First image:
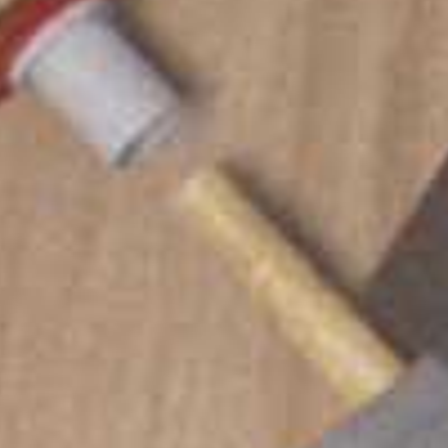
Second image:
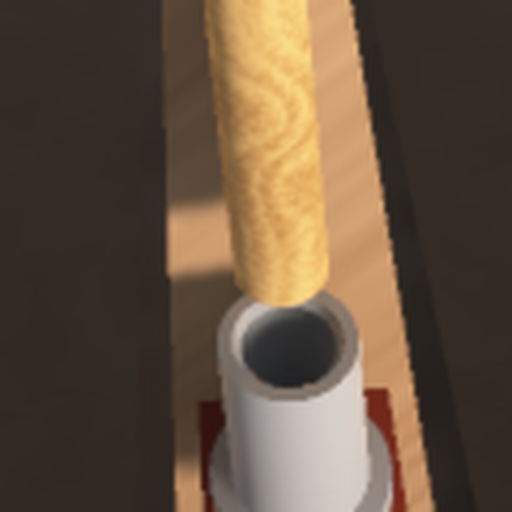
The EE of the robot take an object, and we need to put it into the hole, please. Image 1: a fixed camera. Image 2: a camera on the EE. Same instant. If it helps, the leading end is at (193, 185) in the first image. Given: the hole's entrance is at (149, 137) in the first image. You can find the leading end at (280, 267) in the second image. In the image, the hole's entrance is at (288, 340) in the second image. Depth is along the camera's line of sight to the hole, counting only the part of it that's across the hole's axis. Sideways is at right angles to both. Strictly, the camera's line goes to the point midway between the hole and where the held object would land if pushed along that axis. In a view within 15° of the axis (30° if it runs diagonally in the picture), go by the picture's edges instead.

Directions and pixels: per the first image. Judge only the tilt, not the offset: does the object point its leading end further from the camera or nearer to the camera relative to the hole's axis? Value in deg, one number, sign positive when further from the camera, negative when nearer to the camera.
0
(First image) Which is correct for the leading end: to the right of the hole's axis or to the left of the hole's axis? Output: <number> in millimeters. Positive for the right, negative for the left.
0
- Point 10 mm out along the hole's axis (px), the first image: (203, 195)
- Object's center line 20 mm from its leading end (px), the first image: (303, 304)
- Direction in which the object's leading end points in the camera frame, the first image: [-0.60, -0.74, 0.31]
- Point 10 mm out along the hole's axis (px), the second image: (279, 251)
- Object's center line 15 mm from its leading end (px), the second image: (267, 127)
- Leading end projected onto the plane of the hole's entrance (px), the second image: (287, 340)
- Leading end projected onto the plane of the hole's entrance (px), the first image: (149, 137)
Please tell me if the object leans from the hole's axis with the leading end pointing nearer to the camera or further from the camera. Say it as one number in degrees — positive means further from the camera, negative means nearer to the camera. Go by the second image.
0
